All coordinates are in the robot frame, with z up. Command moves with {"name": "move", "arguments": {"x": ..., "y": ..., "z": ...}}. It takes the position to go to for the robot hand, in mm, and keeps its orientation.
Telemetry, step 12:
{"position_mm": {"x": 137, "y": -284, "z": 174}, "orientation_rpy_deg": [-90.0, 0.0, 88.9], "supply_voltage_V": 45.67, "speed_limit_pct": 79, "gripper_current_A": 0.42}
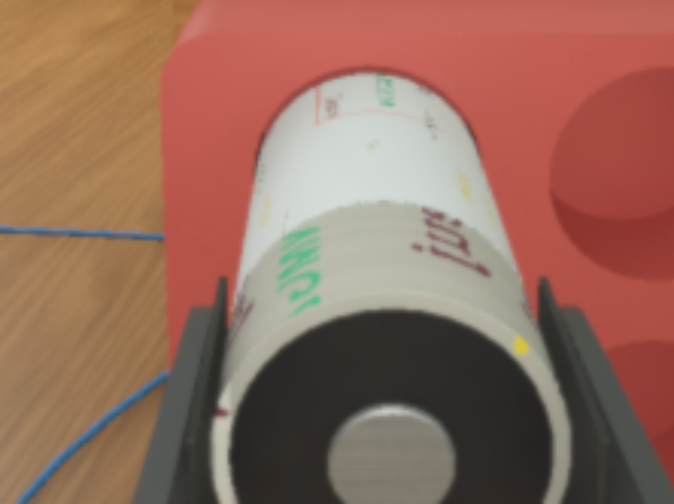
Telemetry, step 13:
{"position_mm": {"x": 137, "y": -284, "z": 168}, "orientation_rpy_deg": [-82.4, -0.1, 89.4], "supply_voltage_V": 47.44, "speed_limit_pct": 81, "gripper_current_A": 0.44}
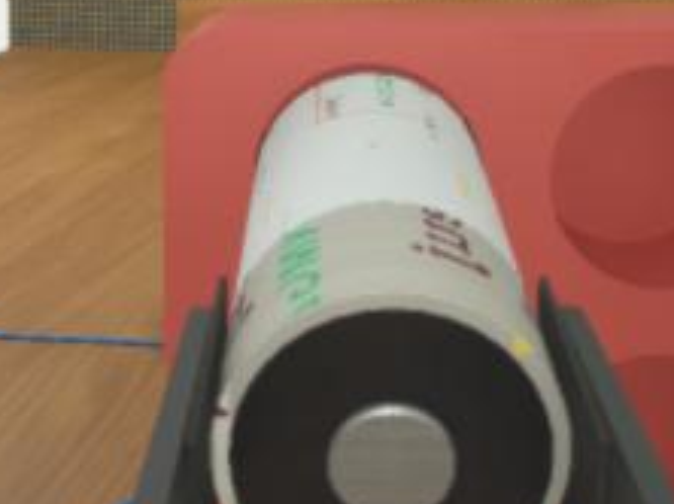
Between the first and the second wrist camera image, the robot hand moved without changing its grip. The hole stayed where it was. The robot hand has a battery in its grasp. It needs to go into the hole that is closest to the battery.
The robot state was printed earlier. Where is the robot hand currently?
{"x": 137, "y": -284, "z": 168}

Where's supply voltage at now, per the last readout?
47.44 V

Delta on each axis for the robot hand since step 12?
{"x": 0, "y": 0, "z": -6}
